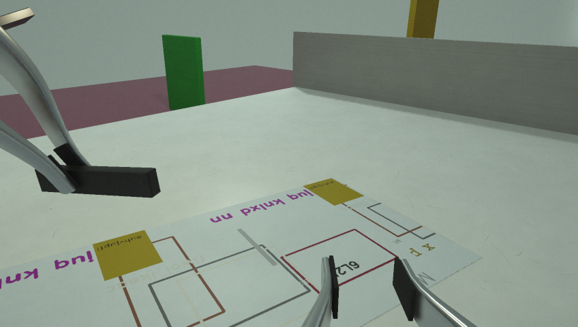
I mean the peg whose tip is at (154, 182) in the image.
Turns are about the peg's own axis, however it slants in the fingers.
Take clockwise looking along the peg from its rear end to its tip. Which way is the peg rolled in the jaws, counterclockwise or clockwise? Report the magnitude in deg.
counterclockwise, 14 degrees
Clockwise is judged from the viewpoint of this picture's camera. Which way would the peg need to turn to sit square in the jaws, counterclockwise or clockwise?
counterclockwise
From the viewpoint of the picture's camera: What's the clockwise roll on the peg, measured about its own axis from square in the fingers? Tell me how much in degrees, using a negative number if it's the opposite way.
14
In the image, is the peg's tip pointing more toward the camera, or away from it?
toward
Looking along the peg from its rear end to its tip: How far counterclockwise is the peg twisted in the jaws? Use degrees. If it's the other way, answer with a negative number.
14
